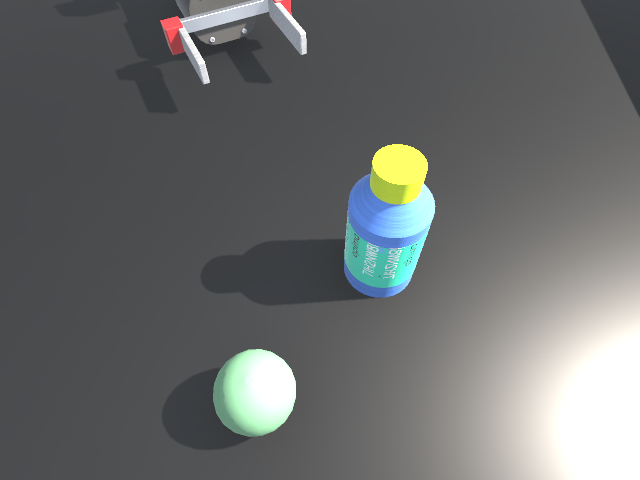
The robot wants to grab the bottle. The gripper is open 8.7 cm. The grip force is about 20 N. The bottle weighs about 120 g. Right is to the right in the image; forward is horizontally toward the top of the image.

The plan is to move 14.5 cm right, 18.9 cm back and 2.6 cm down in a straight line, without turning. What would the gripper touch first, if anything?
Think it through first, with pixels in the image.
Path of the gripper's tip: [255, 58] to [452, 259]
Height above the table: 4.4 cm to 1.8 cm
After 12.6 cm, the body of the gripper hits the table at [274, 78].
Answer: The table
